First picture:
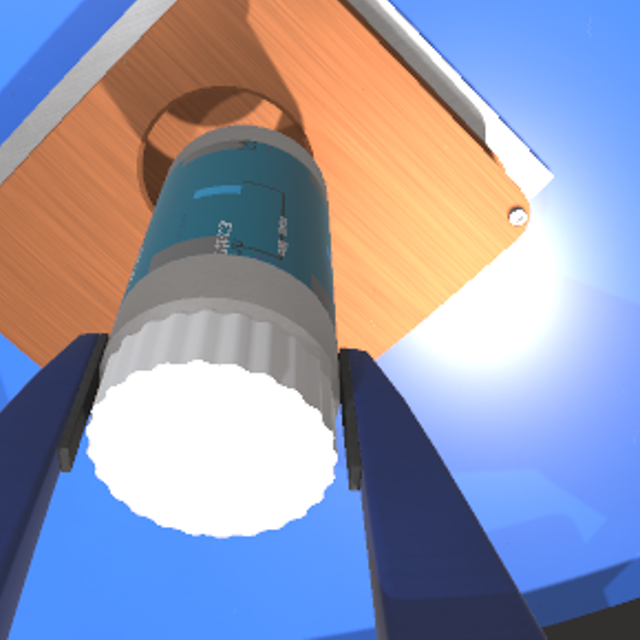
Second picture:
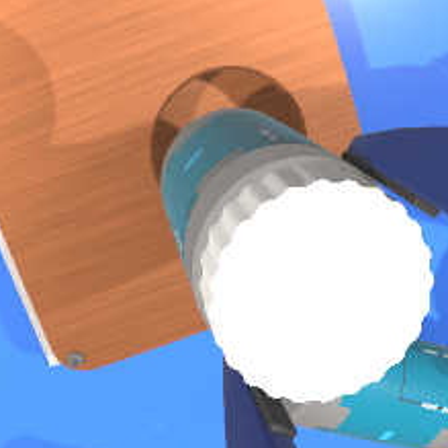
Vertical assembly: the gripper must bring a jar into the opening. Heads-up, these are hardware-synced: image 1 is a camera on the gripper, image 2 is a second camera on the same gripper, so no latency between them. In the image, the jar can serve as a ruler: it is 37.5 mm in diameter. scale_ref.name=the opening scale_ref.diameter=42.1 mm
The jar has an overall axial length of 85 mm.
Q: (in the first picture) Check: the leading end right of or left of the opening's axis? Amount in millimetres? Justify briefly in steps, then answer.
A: Leading end at [246, 197], opening at [225, 172]
Gap along the axis ≈ 15.6 mm
Pushed straight in, it lands at [249, 173]
Its miss has a component of 23.6 px right
Scale that way ≈ 4.05 px/mm
Offset = 23.6 / 4.05 = 5.8 mm
Answer: right, 5.8 mm
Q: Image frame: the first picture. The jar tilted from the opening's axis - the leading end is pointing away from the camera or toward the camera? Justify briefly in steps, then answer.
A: Leading end at [246, 197]
50 mm back along its center line: [228, 321]
If it were straight, that would be at [232, 306]
The difference has a component of 15.8 px away from the camera
At about 4.84 px/mm, that's 15.8 / 4.84 = 3.3 mm
Its tail end leans asin(3.3 / 50) = 4° that way, so its leading end points toward the camera
Answer: toward
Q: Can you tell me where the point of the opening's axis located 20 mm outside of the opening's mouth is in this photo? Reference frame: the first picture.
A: [219, 204]
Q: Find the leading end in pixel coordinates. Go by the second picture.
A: [232, 180]
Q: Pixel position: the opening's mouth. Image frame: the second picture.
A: [230, 147]
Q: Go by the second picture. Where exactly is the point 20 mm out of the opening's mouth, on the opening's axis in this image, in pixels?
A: [247, 163]
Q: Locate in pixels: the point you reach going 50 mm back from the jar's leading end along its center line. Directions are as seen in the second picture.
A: [275, 233]
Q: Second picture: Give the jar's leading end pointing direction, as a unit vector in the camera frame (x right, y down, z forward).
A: [0.05, -0.22, 0.97]
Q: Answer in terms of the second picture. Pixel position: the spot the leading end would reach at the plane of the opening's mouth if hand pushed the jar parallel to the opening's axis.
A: [220, 166]
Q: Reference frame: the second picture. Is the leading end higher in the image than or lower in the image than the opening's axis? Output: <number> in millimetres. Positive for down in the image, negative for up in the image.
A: 5.3
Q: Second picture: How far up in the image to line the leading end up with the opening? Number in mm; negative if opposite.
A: 5.3
